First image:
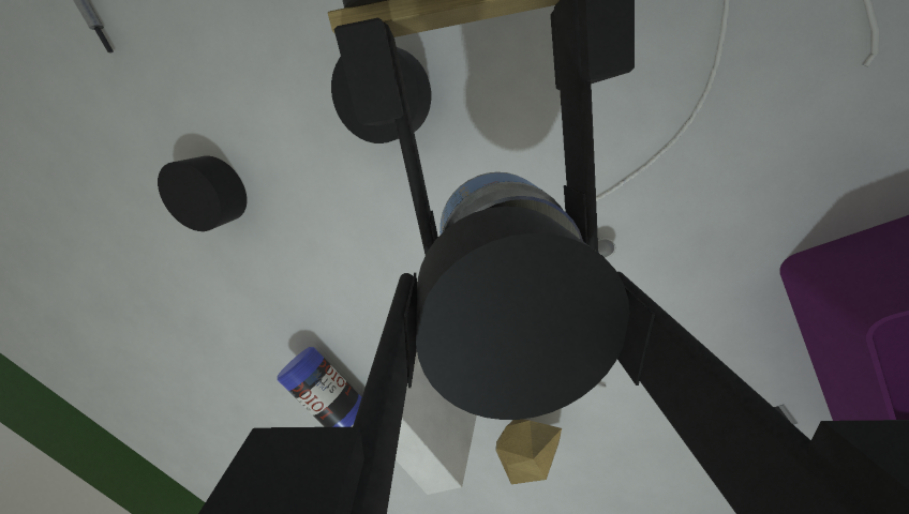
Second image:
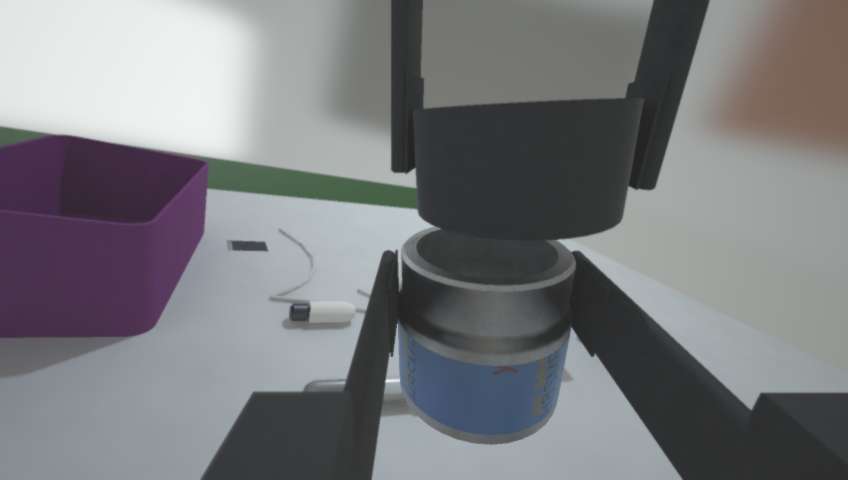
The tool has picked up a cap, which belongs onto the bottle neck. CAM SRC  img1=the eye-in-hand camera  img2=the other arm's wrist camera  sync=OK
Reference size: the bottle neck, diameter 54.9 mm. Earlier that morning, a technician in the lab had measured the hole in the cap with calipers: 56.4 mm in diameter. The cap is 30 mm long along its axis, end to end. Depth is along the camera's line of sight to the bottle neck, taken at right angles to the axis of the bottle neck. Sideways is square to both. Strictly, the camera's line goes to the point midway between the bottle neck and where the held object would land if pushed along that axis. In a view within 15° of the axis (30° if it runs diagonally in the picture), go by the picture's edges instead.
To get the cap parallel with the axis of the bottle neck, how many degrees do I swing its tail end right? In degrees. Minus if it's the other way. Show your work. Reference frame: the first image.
Leading end at [501, 289]
30 mm back along its center line: [524, 336]
If it were straight, that would be at [520, 336]
The difference has a component of 4.0 px right
At about 3.58 px/mm, that's 4.0 / 3.58 = 1.1 mm
Its tail end leans asin(1.1 / 30) = 2° that way, so its leading end points left
Answer: -2
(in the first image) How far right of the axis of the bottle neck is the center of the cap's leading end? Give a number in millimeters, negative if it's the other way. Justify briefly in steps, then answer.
Leading end at [501, 289], bottle neck at [516, 266]
Gap along the axis ≈ 12.5 mm
Pushed straight on, it lands at [495, 274]
Its miss has a component of 22.0 px left
Scale that way ≈ 2.57 px/mm
Offset = 22.0 / 2.57 = 8.6 mm
Answer: -8.6
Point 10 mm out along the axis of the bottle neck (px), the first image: [522, 276]
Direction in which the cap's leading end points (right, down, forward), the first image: [-0.09, -0.36, 0.93]
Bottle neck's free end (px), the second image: [485, 246]
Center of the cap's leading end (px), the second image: [512, 207]
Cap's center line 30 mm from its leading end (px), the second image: [518, 106]
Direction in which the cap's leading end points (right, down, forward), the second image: [0.04, 0.94, 0.35]
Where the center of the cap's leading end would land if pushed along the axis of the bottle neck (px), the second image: [509, 244]
